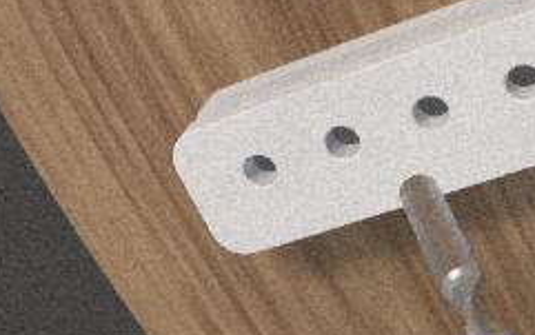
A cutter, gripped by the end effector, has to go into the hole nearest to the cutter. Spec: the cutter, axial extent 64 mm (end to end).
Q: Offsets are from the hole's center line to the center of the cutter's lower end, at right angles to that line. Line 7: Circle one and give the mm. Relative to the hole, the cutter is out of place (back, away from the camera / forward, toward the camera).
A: Back, away from the camera, 3.4 mm
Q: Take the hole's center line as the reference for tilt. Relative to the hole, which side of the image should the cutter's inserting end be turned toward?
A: Right
